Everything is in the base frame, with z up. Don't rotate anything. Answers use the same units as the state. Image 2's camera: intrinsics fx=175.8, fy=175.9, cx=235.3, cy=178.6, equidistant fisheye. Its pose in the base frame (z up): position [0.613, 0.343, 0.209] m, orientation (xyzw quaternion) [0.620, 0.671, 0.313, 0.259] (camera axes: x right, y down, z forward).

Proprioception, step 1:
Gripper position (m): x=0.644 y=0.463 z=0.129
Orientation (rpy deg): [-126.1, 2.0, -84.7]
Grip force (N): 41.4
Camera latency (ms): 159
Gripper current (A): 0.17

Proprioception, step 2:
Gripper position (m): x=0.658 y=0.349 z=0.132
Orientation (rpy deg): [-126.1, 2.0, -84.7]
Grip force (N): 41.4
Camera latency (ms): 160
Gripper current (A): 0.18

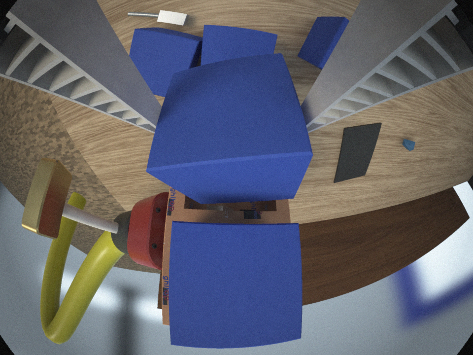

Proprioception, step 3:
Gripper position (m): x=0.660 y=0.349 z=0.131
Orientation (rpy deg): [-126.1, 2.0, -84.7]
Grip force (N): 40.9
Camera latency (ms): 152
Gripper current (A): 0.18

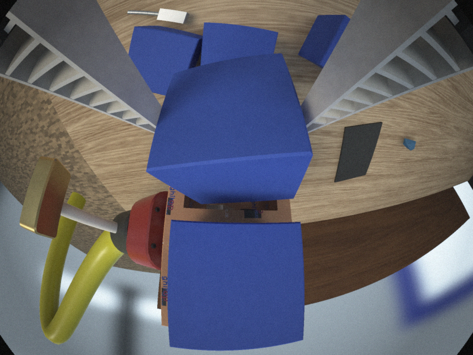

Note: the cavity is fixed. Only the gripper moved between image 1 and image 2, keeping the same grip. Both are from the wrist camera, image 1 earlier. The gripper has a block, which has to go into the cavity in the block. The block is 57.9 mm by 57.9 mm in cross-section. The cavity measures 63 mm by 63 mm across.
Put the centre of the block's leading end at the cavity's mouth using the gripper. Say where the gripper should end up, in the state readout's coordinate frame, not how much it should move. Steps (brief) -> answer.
Now at x=0.660 y=0.349 z=0.131
Move by x=0.011 y=-0.008 z=-0.004
x: 0.660 + 0.011 = 0.671
y: 0.349 - 0.008 = 0.341
z: 0.131 - 0.004 = 0.127
=> x=0.671 y=0.341 z=0.127
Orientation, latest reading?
[-126.1, 2.0, -84.7]
